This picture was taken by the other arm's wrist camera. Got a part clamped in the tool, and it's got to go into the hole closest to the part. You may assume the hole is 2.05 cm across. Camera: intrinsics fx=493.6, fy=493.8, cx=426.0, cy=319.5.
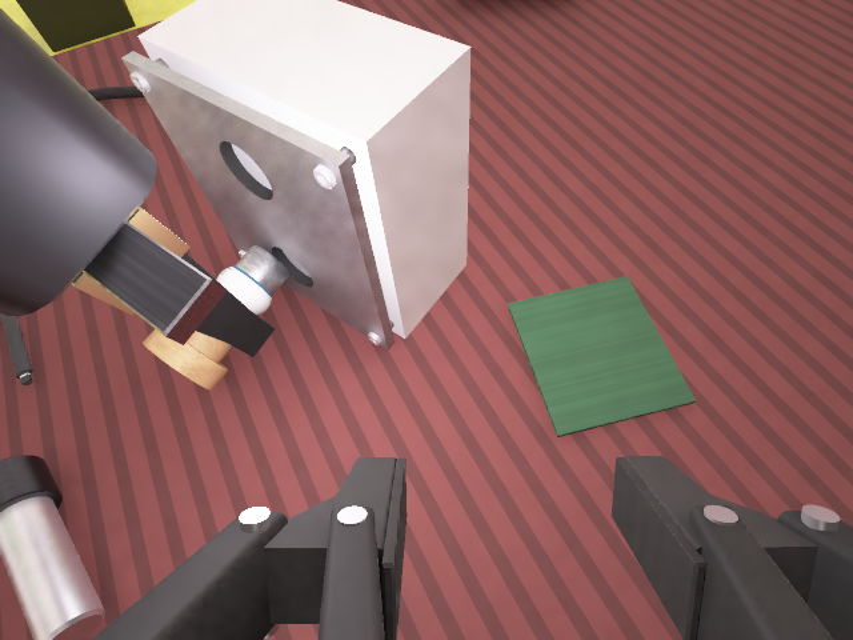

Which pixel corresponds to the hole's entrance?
[292, 267]
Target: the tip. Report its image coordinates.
[271, 260]
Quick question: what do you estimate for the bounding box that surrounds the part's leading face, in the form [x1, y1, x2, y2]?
[254, 245, 289, 274]
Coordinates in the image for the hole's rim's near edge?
[298, 262]
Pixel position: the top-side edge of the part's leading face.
[254, 245]
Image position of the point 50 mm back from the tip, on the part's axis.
[185, 358]
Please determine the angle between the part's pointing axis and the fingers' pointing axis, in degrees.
86°
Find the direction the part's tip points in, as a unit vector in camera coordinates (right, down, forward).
[0.57, -0.78, 0.26]
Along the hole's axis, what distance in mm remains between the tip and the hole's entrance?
1.4 mm
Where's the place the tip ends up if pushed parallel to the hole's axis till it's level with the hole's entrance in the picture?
[274, 257]
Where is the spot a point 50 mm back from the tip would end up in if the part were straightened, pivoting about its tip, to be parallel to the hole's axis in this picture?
[175, 351]
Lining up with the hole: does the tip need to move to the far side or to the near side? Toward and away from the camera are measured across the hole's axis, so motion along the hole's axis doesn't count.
Near side
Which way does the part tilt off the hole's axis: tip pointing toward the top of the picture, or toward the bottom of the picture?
Up
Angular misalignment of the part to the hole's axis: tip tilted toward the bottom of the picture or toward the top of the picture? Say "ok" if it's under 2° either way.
Up
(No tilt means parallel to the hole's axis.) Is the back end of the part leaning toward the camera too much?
No
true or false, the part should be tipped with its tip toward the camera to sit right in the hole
false
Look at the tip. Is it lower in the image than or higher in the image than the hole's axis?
Higher
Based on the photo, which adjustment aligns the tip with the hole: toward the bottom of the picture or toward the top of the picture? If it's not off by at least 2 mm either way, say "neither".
Down
